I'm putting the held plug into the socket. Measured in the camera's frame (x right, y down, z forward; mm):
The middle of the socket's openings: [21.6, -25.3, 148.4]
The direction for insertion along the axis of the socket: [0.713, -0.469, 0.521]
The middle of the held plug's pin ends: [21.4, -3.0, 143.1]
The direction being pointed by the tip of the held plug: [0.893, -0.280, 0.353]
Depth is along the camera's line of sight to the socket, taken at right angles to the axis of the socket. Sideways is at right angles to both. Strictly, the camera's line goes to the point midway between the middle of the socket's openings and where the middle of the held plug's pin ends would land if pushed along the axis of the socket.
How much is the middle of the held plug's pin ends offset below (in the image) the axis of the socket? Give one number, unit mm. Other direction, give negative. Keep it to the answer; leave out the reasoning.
18
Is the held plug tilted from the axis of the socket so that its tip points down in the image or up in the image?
down
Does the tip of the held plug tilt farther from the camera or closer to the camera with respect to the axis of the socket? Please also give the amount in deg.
closer, 10 degrees
